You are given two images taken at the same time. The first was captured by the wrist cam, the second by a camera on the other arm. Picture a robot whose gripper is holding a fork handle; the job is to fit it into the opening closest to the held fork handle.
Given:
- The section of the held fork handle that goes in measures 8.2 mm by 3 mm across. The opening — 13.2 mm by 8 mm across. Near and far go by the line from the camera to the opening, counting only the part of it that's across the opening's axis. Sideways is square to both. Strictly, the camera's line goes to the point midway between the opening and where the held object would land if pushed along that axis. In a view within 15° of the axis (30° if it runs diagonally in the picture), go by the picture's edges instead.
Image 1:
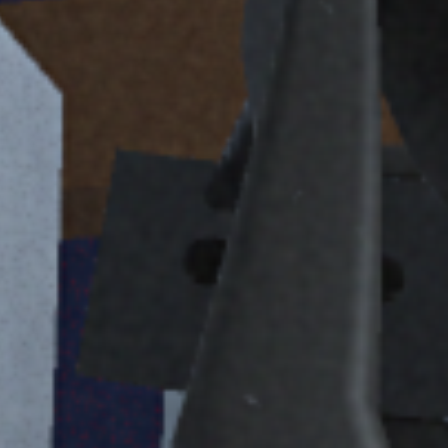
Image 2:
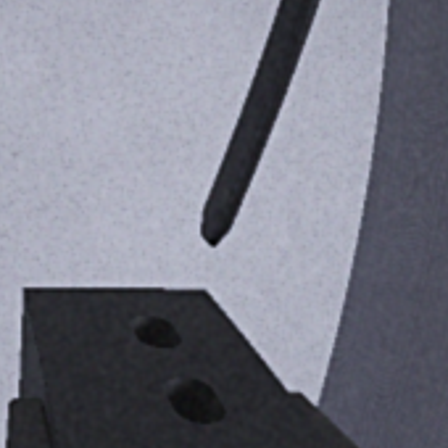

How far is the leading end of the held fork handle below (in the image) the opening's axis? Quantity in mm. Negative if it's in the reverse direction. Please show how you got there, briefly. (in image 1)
Leading end at (226, 205), opening at (222, 263)
Gap along the axis ≈ 17.3 mm
Pushed straight in, it lands at (230, 218)
Its miss has a component of 43.6 px up in the image
Scale that way ≈ 5.98 px/mm
Offset = 43.6 / 5.98 = 7.3 mm
Answer: -7.3

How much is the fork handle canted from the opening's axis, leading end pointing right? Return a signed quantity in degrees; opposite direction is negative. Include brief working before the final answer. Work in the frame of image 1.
Leading end at (226, 205)
10 mm back along its center line: (237, 184)
If it were straight, that would be at (223, 197)
The difference has a component of 15.2 px right
At about 7.09 px/mm, that's 15.2 / 7.09 = 2.1 mm
Its rear end leans asin(2.1 / 10) = 12° that way, so its leading end points left
Answer: -12

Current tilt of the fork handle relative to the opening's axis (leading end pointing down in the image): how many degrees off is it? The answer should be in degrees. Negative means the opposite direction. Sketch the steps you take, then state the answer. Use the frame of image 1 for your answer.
Leading end at (226, 205)
10 mm back along its center line: (237, 184)
If it were straight, that would be at (223, 197)
The difference has a component of 11.8 px up in the image
At about 6.9 px/mm, that's 11.8 / 6.9 = 1.7 mm
Its rear end leans asin(1.7 / 10) = 10° that way, so its leading end points down in the image
Answer: 10

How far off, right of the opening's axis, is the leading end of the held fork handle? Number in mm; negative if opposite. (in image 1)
1.7

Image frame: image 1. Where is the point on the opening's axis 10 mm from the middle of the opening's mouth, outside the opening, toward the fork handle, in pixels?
(219, 258)

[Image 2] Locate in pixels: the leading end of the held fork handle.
(207, 239)

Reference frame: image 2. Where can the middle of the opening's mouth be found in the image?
(155, 331)

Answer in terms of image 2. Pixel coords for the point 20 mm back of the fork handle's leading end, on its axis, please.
(251, 133)

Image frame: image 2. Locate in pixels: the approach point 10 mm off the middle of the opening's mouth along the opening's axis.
(161, 278)

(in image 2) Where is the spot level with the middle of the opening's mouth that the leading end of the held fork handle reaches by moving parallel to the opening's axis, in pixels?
(194, 331)
